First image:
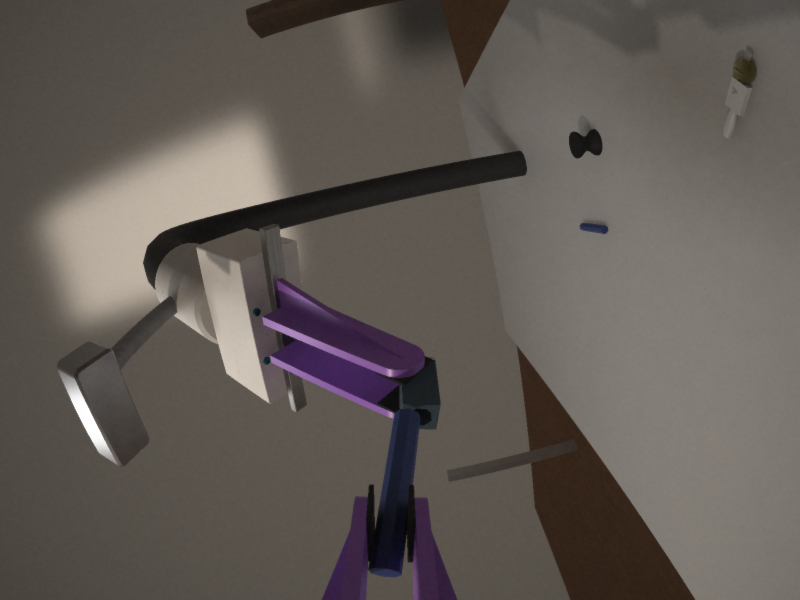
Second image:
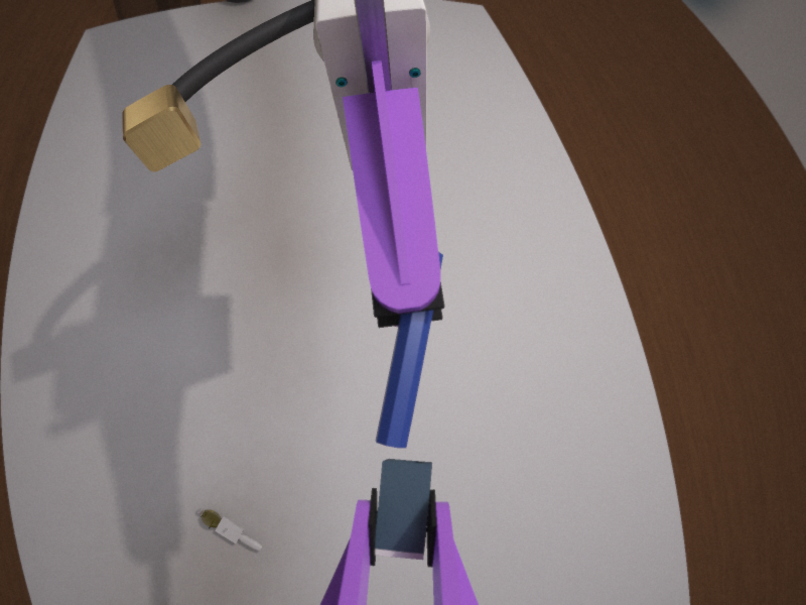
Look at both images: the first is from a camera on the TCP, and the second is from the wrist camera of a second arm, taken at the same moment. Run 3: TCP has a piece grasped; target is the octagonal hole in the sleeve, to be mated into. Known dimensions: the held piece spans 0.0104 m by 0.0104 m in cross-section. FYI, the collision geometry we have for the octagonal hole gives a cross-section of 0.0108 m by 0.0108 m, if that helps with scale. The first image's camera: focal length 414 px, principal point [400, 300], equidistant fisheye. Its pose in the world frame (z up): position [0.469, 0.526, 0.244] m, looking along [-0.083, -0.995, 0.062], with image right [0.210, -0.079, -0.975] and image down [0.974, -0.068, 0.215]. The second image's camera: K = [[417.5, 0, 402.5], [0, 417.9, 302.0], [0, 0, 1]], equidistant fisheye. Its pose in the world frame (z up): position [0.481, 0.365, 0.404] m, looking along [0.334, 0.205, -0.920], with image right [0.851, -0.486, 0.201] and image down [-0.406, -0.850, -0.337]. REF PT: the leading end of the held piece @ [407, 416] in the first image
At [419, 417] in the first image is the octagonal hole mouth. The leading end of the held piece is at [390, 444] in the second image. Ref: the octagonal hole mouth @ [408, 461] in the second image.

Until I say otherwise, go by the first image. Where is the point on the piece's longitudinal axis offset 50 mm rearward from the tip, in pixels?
[391, 525]

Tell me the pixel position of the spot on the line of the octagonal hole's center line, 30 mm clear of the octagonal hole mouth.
[423, 471]

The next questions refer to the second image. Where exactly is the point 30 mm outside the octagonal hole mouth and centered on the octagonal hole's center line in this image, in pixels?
[415, 378]

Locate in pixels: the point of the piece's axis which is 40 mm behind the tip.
[413, 330]

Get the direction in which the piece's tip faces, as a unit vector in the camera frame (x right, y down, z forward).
[-0.19, 0.96, -0.18]

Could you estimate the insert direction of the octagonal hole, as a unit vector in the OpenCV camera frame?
[-0.08, 0.94, -0.32]

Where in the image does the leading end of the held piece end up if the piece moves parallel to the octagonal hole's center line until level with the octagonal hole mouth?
[389, 460]

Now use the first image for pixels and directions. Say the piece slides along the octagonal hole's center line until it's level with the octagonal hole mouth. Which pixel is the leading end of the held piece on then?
[407, 407]

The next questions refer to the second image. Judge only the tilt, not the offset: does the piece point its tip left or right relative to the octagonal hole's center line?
left

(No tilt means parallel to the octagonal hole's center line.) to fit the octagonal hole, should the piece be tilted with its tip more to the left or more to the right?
right

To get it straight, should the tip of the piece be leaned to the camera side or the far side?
Lean it 8° to the camera side.

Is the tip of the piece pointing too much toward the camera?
No

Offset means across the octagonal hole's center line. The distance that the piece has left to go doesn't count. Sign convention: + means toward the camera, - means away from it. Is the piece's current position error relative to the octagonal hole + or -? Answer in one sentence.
The error is +.

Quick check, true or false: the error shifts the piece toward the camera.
True
